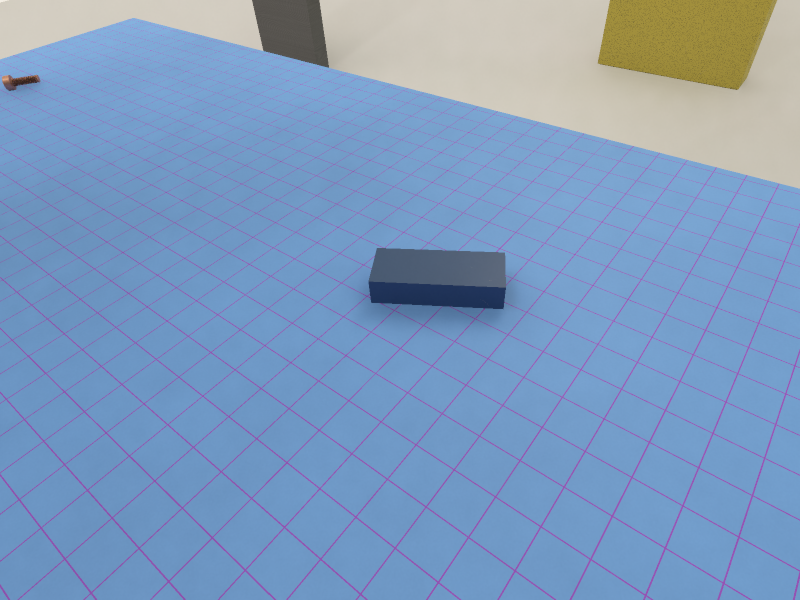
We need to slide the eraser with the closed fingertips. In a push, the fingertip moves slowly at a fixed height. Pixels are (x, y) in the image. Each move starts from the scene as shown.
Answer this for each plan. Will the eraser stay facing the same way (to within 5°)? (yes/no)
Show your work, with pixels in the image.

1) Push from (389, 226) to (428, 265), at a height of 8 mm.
Center of mass: (438, 277)
Looking along the push, its line passes 1 mm right of the center of mass.
The fingertip meets that side 37° from head-on, so it slides along it, and the force ends up right of the center of mass.
That turns it counterclockwise.
Answer: no

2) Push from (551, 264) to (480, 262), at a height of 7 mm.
Center of mass: (438, 277)
Looking along the push, its line passes 10 mm right of the center of mass.
Pushing on the right turns it counterclockwise.
Answer: no
